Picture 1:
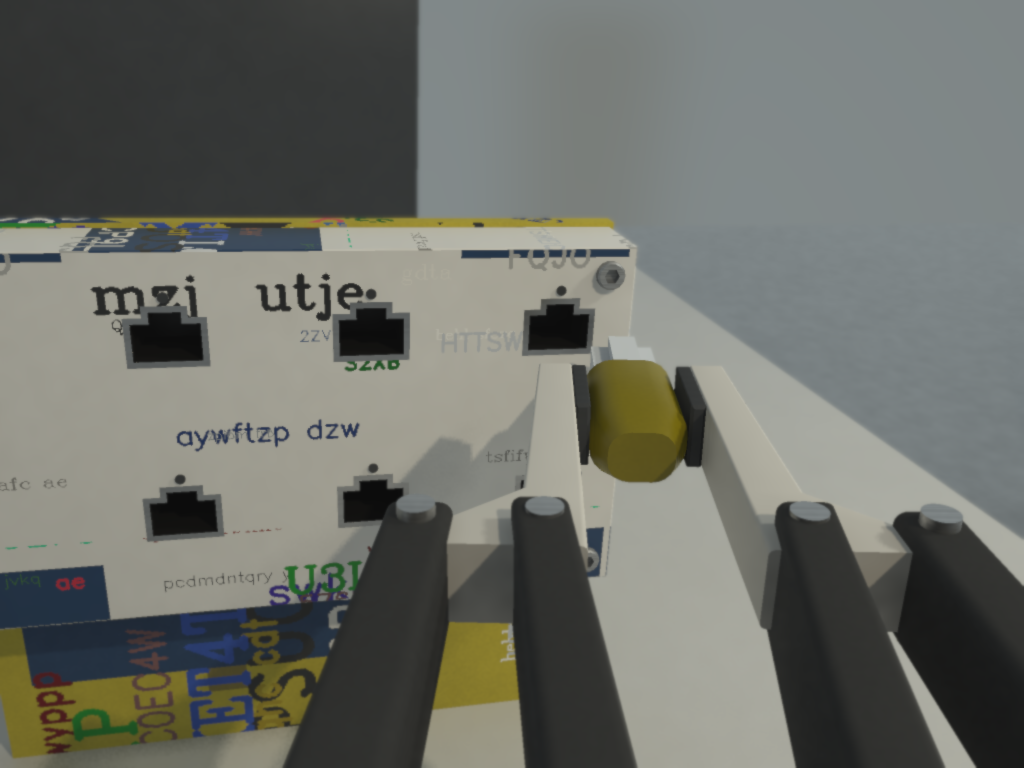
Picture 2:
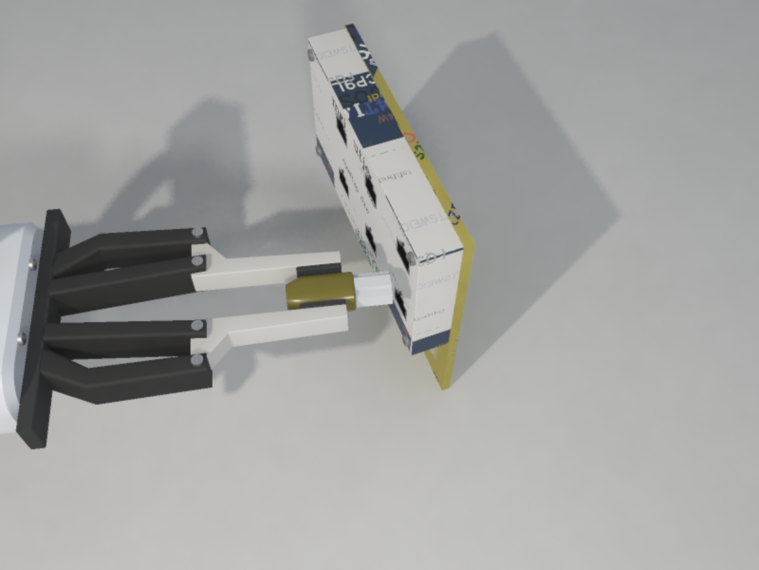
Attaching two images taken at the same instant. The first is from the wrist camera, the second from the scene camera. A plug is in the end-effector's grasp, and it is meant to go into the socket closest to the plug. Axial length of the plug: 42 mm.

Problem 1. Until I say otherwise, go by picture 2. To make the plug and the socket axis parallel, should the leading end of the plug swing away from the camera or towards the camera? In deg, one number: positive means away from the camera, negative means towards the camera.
8
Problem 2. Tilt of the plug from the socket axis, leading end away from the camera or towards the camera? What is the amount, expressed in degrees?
towards, 8 degrees
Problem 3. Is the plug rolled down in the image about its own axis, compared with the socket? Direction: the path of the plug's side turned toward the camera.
no
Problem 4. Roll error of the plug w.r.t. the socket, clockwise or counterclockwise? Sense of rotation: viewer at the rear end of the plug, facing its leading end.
counterclockwise
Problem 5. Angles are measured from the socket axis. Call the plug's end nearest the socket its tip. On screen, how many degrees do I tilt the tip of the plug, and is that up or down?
12°, up
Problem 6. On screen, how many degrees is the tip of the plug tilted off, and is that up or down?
12°, down
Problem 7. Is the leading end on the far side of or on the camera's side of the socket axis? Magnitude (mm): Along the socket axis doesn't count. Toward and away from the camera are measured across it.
camera's side, 2 mm
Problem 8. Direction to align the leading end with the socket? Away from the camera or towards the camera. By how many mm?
away, 2 mm
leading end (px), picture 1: x=619, y=362
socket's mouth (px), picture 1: x=558, y=332
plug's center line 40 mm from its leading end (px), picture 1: x=640, y=451
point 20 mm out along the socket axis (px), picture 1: x=587, y=367
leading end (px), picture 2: x=391, y=287
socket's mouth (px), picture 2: x=403, y=256
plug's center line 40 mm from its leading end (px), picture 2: x=292, y=297
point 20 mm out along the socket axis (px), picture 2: x=357, y=270
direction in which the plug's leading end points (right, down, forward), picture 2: [0.99, -0.10, 0.07]
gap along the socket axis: 9 mm
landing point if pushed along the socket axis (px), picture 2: x=412, y=280
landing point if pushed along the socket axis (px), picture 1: x=605, y=346
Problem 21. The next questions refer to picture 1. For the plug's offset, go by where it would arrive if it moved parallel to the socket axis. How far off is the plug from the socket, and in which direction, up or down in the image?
4 mm down
